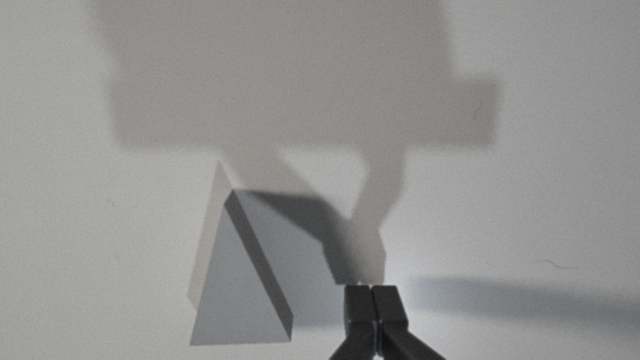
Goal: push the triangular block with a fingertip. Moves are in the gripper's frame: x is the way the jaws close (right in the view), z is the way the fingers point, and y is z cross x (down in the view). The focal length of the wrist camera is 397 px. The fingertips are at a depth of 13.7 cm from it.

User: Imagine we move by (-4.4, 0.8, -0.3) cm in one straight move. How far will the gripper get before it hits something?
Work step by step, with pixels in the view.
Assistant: Path of the gripper's tip: (369, 301) to (242, 327)
Height above the table: 1.0 cm to 1.4 cm
After 2.1 cm, a finger hits the triangular block at (286, 329).
Answer: About 2.1 cm
